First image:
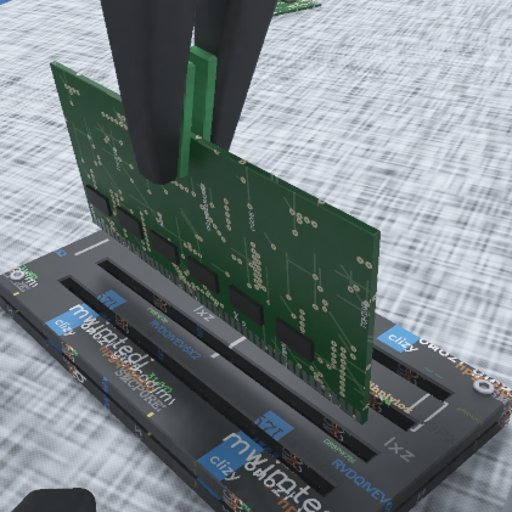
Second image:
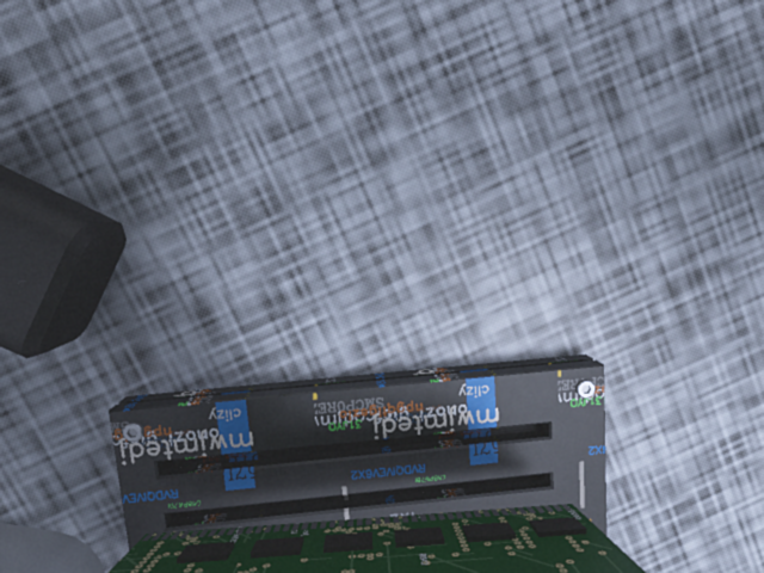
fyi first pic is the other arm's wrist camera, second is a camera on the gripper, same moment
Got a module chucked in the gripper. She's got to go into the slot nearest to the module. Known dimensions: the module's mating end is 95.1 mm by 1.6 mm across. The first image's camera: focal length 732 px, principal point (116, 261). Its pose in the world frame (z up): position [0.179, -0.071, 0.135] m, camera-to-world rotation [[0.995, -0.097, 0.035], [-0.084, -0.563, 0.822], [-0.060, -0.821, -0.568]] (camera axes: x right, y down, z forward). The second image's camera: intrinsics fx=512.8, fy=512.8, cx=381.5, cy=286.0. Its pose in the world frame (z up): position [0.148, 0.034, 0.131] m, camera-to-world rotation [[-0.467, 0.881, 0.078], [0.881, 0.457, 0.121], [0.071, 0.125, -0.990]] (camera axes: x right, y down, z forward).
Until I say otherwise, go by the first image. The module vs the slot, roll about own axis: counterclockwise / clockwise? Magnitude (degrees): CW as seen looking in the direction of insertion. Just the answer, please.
Clockwise, 1°
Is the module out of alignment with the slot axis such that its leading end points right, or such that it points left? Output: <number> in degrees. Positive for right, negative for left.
+6
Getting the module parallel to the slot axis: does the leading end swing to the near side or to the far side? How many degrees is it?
Near side, 8°
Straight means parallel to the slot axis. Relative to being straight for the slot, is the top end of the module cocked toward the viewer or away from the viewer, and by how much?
Toward the viewer, 8°
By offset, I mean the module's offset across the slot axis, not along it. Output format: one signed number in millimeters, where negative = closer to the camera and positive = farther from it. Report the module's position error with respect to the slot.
-2.2
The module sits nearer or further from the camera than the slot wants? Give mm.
Nearer, 2.2 mm.
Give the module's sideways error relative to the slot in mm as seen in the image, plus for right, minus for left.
-1.9 mm
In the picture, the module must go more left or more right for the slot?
More right
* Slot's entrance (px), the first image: (213, 341)
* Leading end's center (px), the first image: (206, 304)
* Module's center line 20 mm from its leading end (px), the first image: (196, 243)
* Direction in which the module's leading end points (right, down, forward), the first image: [0.19, 0.72, 0.66]
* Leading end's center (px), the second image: (362, 521)
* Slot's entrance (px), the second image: (362, 501)
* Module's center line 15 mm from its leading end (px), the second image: (361, 552)
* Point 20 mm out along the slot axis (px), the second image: (365, 551)
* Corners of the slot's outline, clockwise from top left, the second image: (165, 514), (549, 474), (549, 487), (167, 528)
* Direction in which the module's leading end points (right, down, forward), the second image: [-0.03, 0.06, 1.00]
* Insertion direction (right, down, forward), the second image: [-0.07, -0.12, 0.99]
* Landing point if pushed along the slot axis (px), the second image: (360, 490)
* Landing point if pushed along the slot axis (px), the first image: (205, 346)
